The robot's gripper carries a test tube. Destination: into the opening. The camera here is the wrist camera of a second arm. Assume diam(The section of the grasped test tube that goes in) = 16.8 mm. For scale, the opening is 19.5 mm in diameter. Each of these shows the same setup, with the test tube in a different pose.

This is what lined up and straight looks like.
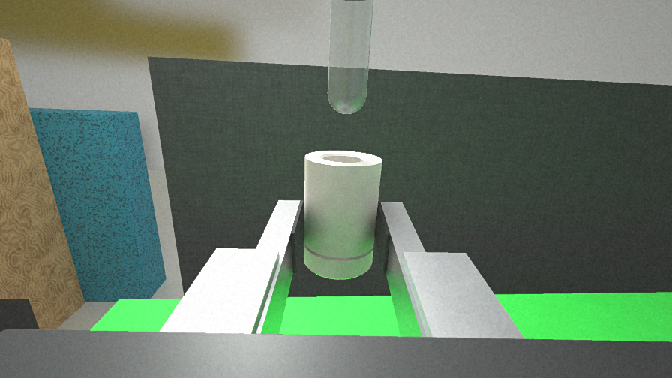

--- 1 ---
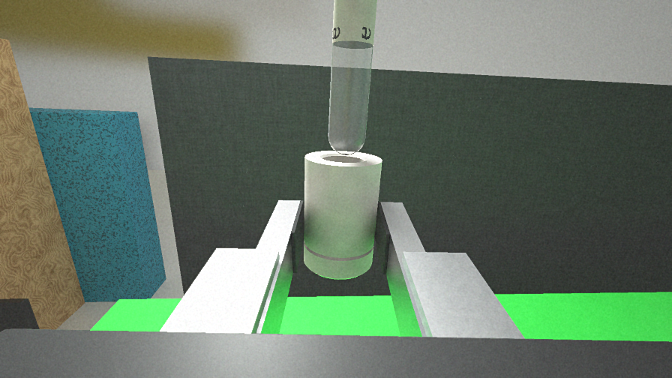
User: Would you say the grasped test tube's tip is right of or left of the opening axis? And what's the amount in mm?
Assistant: 0.9 mm right

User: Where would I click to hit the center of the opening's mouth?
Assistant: [343, 157]

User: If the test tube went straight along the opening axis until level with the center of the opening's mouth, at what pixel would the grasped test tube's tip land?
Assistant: [345, 157]

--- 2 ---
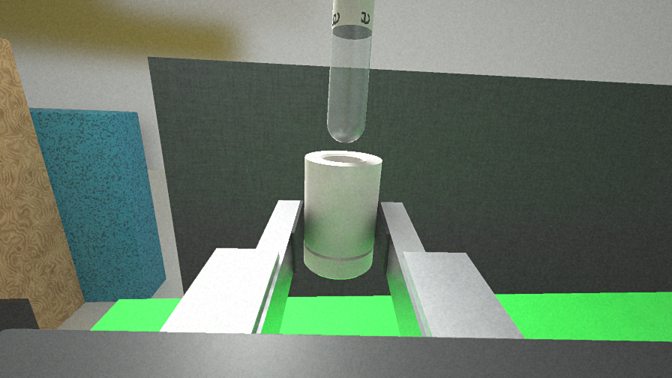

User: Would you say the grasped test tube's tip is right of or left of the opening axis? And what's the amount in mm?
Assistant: 0.2 mm right

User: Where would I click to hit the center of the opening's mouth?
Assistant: [343, 157]

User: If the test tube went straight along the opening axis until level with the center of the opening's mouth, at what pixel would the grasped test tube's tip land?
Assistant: [343, 158]
